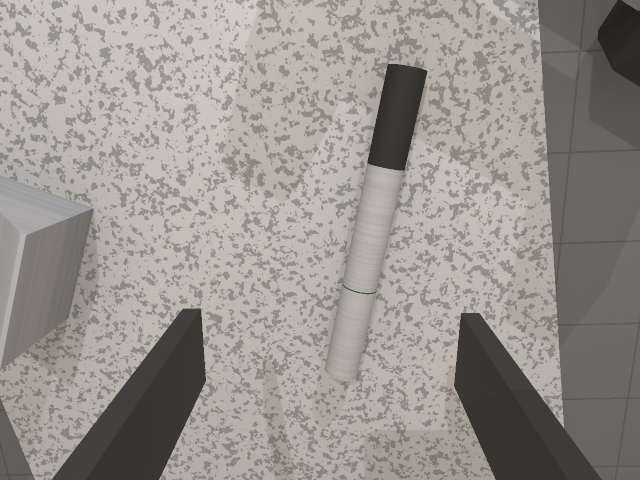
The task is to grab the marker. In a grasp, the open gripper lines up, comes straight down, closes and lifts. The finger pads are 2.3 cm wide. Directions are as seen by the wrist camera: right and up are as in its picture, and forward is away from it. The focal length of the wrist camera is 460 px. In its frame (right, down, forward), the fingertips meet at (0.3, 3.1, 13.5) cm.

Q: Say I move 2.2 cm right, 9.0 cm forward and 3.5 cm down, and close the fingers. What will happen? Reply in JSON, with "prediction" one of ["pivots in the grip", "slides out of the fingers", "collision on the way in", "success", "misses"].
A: {"prediction": "success"}

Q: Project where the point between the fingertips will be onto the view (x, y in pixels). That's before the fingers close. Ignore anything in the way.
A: (370, 374)

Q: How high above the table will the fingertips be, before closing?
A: 0.6 cm

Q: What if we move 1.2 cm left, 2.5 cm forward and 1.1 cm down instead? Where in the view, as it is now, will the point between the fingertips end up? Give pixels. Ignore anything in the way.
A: (293, 360)

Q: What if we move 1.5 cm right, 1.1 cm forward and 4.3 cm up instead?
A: (377, 201)

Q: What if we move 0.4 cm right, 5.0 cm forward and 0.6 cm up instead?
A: (337, 301)
